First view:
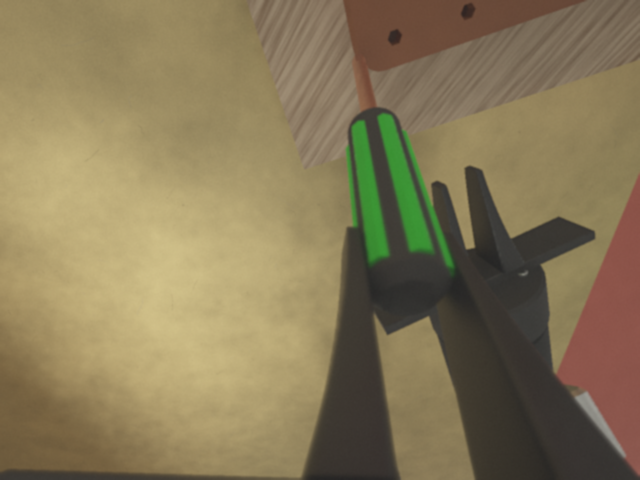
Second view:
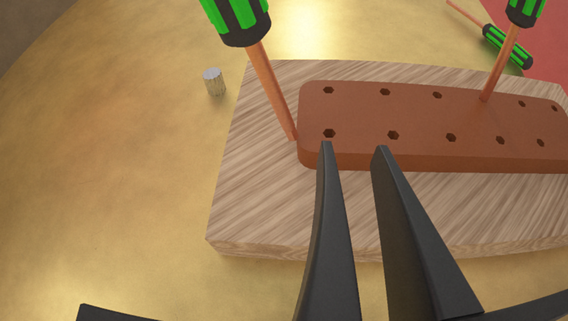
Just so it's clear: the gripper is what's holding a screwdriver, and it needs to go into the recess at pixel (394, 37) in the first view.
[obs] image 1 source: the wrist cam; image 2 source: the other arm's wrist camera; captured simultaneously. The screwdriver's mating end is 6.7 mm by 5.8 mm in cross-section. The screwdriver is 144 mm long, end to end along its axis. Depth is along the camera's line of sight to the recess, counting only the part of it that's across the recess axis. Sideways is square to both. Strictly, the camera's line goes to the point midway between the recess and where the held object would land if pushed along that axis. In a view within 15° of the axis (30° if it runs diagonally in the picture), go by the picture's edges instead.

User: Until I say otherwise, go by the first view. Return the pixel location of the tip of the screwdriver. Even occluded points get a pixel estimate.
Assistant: (358, 60)
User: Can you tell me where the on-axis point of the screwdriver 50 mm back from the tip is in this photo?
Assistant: (367, 104)
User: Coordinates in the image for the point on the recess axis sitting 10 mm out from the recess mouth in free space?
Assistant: (401, 39)
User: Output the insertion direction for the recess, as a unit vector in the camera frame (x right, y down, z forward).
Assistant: [-0.11, -0.60, 0.80]
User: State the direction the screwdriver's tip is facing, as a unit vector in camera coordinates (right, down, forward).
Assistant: [0.01, -0.72, 0.69]
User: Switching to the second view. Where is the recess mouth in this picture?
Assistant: (329, 133)
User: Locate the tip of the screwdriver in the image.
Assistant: (293, 136)
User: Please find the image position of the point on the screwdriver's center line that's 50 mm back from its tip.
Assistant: (265, 72)
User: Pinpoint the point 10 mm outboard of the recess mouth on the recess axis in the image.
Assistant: (329, 121)
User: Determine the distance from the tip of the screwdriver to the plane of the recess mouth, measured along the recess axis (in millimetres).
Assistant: 1.3 mm
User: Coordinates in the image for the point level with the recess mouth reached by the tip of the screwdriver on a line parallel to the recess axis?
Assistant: (293, 138)
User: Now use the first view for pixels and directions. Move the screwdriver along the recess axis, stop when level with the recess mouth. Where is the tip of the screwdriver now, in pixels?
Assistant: (358, 60)
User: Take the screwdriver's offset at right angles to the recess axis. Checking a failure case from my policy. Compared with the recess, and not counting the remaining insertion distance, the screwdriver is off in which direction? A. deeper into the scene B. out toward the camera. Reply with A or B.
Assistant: B
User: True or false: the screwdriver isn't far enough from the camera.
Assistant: True
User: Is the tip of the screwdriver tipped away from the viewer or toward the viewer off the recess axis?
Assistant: Away
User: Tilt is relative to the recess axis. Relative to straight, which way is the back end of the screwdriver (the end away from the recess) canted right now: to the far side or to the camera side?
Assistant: Camera side
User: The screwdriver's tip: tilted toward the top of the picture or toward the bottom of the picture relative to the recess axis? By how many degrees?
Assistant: Up, 11 degrees
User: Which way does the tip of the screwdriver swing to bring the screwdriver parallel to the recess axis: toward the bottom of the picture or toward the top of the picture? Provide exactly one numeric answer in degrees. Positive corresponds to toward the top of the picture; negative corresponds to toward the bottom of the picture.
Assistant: -11
